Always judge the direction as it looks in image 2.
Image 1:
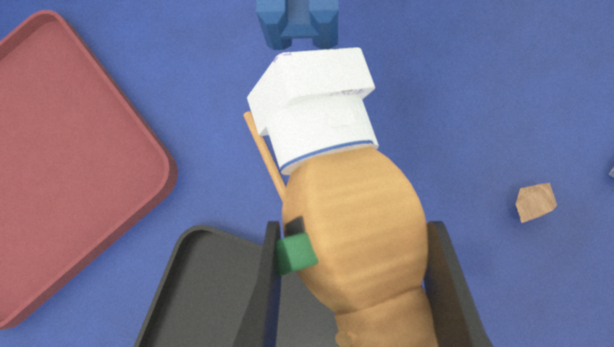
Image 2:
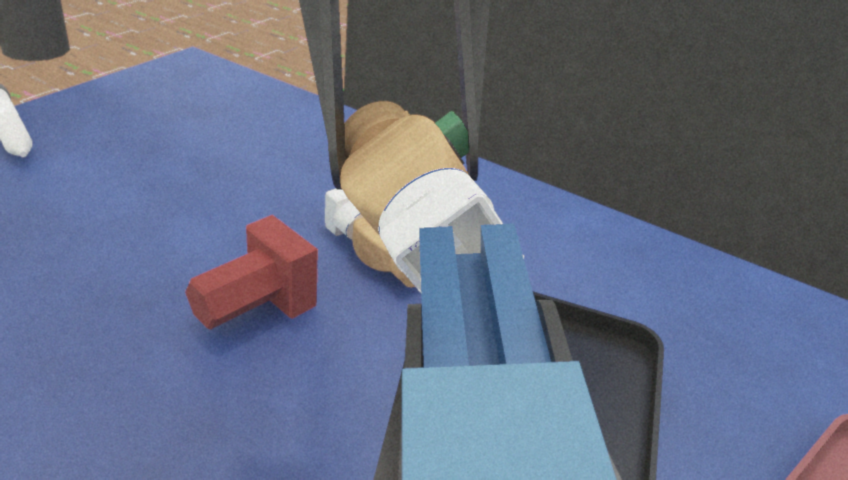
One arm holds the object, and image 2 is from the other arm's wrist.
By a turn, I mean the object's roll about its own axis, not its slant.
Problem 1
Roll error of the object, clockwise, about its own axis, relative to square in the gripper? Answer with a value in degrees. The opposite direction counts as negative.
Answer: -28
